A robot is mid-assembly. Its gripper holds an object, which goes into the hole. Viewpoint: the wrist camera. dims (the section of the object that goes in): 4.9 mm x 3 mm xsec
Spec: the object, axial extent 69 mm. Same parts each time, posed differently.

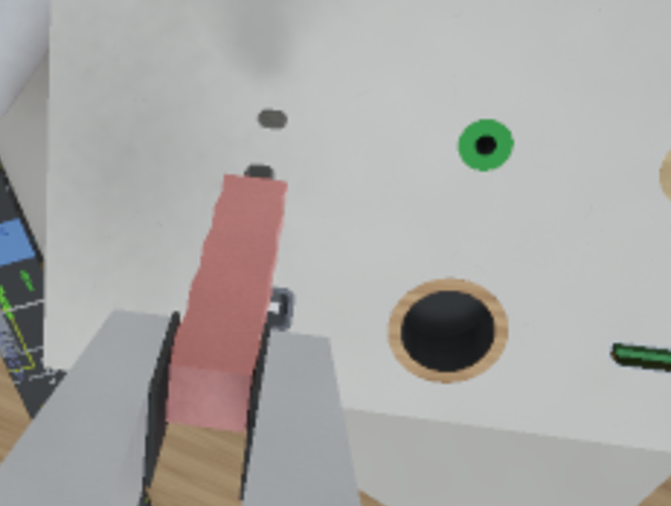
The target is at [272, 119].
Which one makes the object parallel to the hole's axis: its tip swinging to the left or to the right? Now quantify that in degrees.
0°

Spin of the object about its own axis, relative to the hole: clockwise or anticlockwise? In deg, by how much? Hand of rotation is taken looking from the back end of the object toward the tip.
0°

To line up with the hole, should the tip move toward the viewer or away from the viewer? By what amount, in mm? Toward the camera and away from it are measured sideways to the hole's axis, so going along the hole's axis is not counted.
0.0 mm

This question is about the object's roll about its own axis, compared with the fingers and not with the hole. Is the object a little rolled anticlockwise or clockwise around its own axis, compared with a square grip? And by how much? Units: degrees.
0°

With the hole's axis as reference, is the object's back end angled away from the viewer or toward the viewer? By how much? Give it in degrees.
0°
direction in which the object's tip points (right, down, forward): [0.11, -0.46, 0.88]

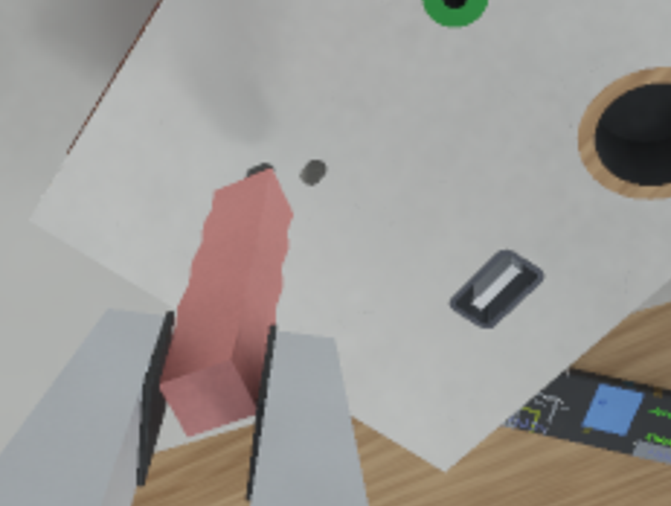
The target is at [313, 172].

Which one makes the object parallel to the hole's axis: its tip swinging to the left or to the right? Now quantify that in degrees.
right, 3°

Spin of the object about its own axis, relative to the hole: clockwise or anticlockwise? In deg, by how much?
clockwise, 32°

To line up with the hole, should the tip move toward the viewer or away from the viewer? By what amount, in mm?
away, 2.5 mm

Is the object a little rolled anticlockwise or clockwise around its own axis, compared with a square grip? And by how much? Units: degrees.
anticlockwise, 30°

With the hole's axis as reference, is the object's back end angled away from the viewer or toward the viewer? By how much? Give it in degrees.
toward, 11°
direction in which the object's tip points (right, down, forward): [0.11, -0.46, 0.88]

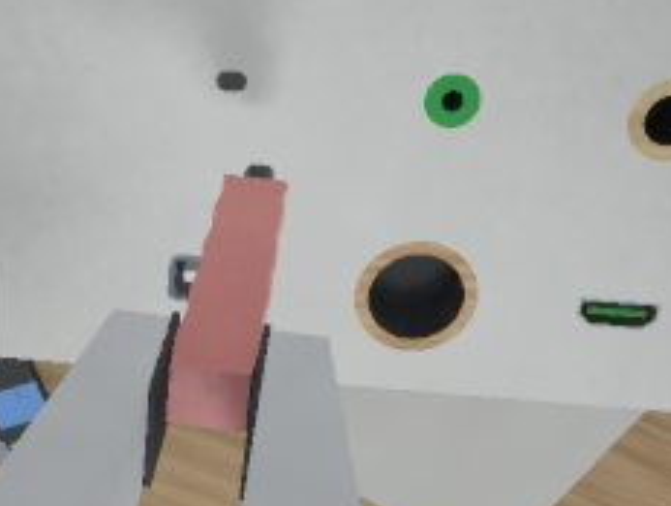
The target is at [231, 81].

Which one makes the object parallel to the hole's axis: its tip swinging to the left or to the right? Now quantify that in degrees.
left, 6°

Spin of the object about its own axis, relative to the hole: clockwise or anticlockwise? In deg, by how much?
0°

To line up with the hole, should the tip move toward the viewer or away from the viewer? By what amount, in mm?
toward, 9.1 mm

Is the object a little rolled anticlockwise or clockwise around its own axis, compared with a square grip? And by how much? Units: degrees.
0°

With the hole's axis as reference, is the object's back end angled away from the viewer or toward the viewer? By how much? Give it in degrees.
0°
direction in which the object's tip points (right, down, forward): [0.11, -0.46, 0.88]

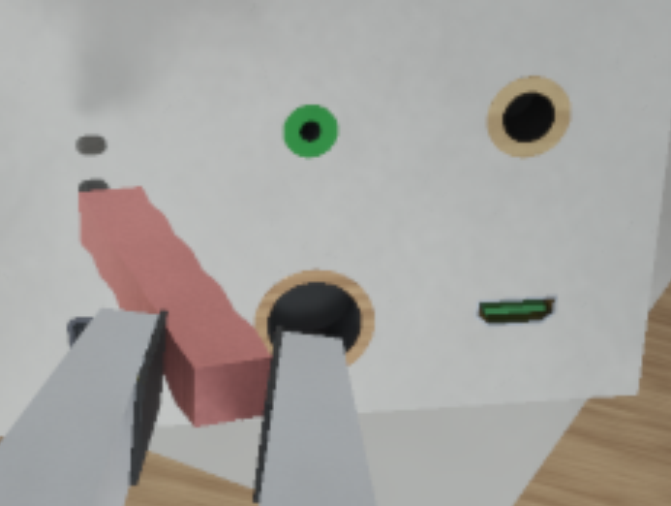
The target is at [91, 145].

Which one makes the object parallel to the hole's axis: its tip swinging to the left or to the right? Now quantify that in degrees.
right, 16°

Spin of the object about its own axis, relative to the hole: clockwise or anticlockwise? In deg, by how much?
clockwise, 4°

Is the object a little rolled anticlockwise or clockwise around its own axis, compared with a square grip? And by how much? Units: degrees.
anticlockwise, 5°

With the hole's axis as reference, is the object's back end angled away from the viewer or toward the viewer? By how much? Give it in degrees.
toward, 4°
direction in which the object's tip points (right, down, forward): [-0.32, -0.42, 0.85]

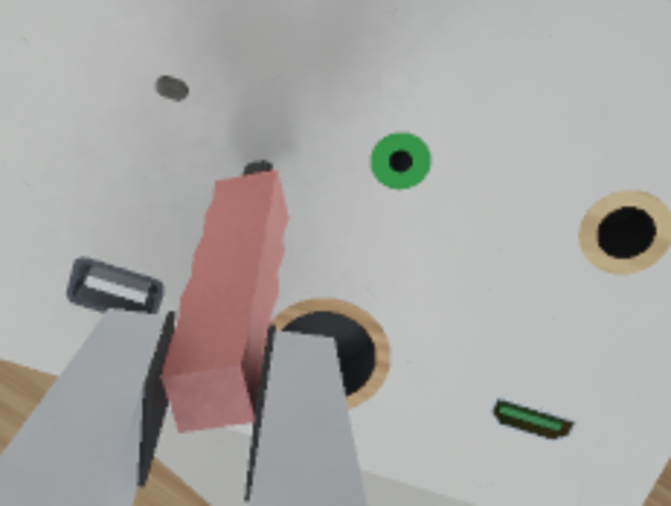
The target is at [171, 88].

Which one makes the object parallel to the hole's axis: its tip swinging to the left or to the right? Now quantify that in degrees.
0°

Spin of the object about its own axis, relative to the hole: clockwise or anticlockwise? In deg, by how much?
anticlockwise, 30°

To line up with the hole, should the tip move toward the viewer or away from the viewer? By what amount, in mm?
toward, 6.9 mm

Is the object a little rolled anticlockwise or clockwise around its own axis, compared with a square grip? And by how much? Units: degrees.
anticlockwise, 19°

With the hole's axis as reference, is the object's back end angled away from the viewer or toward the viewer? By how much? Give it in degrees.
0°
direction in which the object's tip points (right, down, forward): [0.11, -0.47, 0.88]

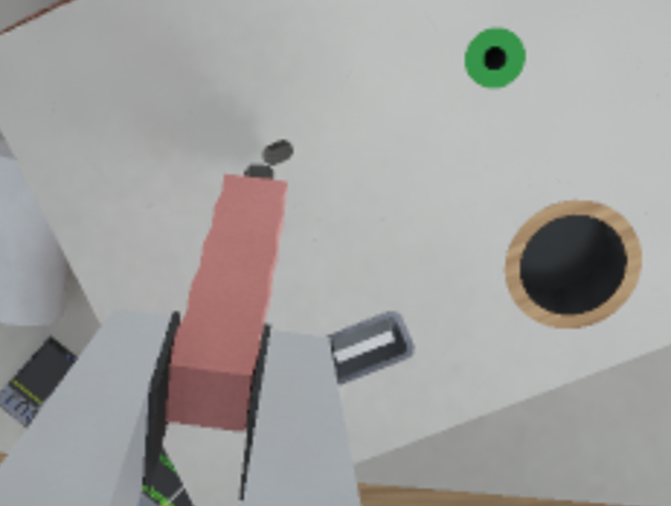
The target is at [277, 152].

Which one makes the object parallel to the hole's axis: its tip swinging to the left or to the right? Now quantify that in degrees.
left, 4°

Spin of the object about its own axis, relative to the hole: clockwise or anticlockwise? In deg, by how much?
clockwise, 30°

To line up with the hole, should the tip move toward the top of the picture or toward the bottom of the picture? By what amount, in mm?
up, 1.2 mm

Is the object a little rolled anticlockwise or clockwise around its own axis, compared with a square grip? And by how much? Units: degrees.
0°

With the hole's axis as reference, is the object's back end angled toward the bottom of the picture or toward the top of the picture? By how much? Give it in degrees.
down, 8°
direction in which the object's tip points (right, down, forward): [0.11, -0.46, 0.88]
